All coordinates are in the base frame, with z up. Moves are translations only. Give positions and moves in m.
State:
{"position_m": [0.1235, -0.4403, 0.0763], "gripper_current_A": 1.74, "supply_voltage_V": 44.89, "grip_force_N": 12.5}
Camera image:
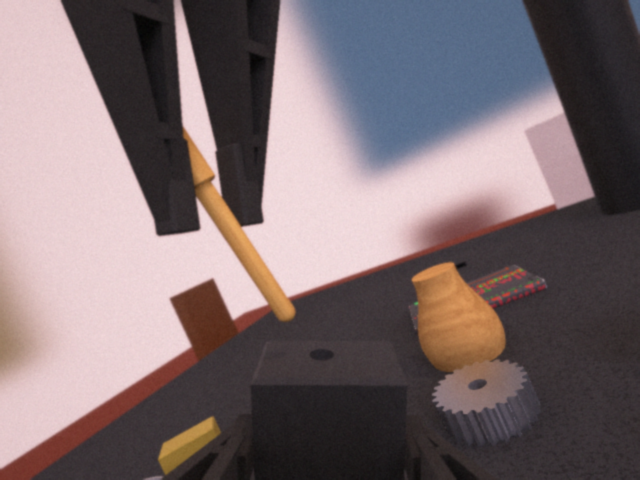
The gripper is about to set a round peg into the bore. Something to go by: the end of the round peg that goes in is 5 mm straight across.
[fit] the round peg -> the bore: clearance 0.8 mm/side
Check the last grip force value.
12.5 N
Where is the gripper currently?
[0.1235, -0.4403, 0.0763]
